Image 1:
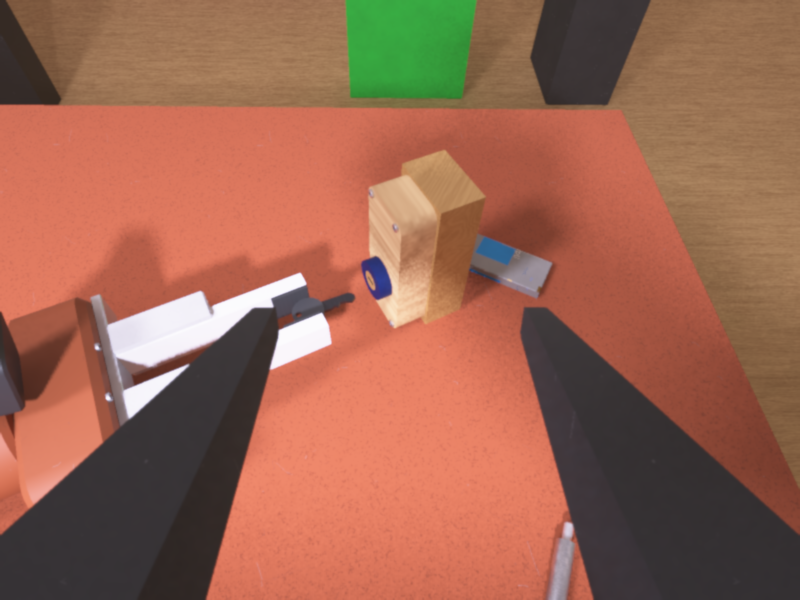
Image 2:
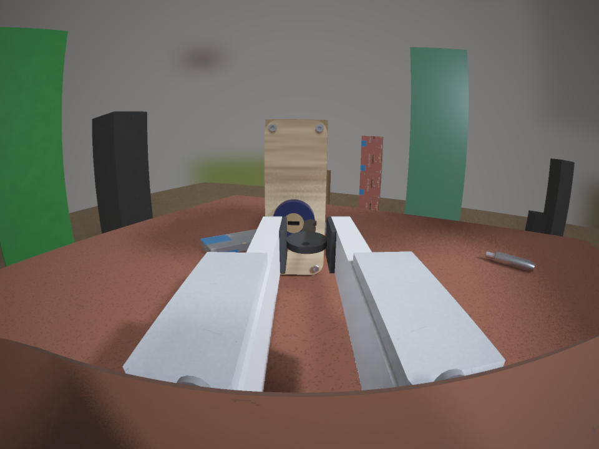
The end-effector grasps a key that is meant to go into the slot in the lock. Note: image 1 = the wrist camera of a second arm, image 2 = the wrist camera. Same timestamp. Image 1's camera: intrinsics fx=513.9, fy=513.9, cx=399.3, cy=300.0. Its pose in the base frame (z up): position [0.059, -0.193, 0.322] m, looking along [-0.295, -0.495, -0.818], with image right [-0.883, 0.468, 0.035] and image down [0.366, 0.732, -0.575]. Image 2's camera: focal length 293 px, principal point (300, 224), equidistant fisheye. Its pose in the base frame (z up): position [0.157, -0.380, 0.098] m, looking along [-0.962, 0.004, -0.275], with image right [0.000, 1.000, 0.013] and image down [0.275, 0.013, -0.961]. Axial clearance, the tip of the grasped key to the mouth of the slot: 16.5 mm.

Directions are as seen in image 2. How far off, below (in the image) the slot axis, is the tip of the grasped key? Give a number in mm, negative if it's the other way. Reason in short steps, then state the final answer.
Leading end at (311, 221), slot at (293, 223)
Gap along the axis ≈ 16.5 mm
Pushed straight in, it lands at (310, 214)
Its miss has a component of 8.5 px toward the top of the picture
Scale that way ≈ 1.45 px/mm
Offset = 8.5 / 1.45 = 5.9 mm
Answer: -5.9
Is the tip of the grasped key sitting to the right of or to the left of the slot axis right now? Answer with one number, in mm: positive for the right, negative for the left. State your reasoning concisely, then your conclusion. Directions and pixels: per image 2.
Leading end at (311, 221), slot at (293, 223)
Gap along the axis ≈ 16.5 mm
Pushed straight in, it lands at (310, 214)
Its miss has a component of 17.1 px to the right
Scale that way ≈ 1.5 px/mm
Offset = 17.1 / 1.5 = 11.4 mm
Answer: 11.4
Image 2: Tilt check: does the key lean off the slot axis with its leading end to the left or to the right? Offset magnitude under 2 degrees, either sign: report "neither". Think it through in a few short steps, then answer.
Leading end at (311, 221)
30 mm back along its center line: (307, 241)
If it were straight, that would be at (313, 236)
The difference has a component of 6.6 px to the left
At about 1.95 px/mm, that's 6.6 / 1.95 = 3.4 mm
Its back end leans asin(3.4 / 30) = 7° that way, so its leading end points to the right
Answer: right
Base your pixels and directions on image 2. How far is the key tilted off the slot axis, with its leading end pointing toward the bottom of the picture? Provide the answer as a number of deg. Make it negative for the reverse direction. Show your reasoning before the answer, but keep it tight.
Leading end at (311, 221)
30 mm back along its center line: (307, 241)
If it were straight, that would be at (313, 236)
The difference has a component of 4.3 px toward the bottom of the picture
At about 1.85 px/mm, that's 4.3 / 1.85 = 2.3 mm
Its back end leans asin(2.3 / 30) = 4° that way, so its leading end points toward the top of the picture
Answer: -4
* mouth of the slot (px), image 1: (370, 280)
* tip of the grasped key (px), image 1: (354, 296)
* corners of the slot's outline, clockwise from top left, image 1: (367, 275), (373, 283), (373, 286), (367, 277)
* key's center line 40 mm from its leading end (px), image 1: (295, 316)
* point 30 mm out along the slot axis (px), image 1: (329, 296)
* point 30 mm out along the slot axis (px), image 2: (292, 237)
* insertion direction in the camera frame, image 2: [0.00, -0.27, 0.96]
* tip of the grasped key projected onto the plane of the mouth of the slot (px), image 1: (377, 287)
